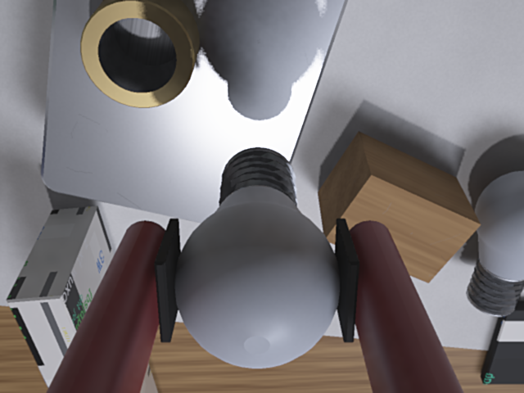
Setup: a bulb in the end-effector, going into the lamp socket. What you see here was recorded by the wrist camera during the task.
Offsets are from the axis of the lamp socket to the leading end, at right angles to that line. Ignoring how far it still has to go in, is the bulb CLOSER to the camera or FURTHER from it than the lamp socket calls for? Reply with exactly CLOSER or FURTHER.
FURTHER
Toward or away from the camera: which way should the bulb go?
Toward the camera
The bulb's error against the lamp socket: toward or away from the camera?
Away
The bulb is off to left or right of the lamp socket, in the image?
Right
